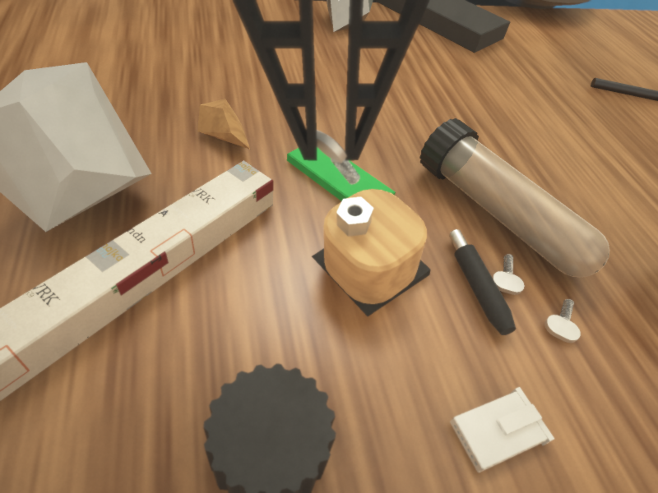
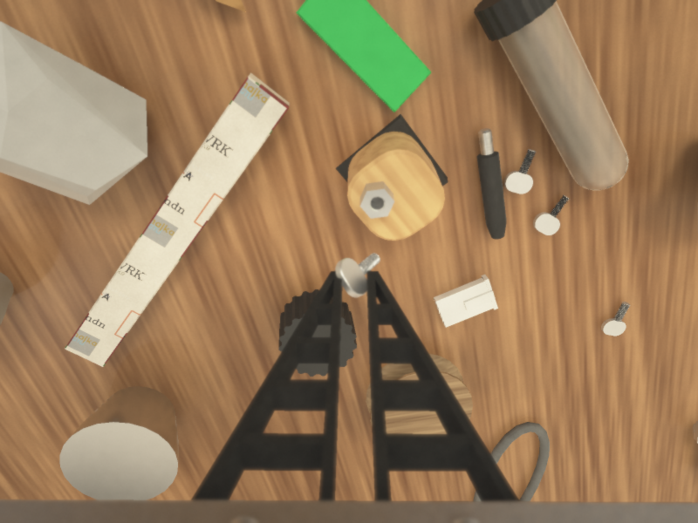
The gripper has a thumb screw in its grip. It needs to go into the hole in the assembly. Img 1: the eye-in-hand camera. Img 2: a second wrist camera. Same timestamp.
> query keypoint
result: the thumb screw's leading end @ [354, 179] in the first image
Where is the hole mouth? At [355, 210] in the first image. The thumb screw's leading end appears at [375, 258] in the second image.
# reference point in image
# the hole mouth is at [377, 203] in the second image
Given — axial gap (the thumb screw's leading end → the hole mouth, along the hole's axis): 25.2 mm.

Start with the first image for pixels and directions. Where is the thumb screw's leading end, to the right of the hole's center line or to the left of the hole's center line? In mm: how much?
left, 1 mm
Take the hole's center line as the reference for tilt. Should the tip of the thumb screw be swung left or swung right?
It should be swung left.
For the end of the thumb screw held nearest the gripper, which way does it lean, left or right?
left
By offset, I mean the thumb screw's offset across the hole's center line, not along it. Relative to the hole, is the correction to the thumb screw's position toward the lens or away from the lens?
Away from the lens
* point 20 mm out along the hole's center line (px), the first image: [357, 170]
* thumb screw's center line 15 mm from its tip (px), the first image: [328, 146]
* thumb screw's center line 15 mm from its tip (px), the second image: [352, 277]
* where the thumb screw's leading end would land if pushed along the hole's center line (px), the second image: [372, 225]
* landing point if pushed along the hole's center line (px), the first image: [351, 230]
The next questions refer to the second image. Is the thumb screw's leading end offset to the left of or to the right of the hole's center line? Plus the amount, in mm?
left, 2 mm
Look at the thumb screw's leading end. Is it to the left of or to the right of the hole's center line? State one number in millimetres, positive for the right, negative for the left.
-2
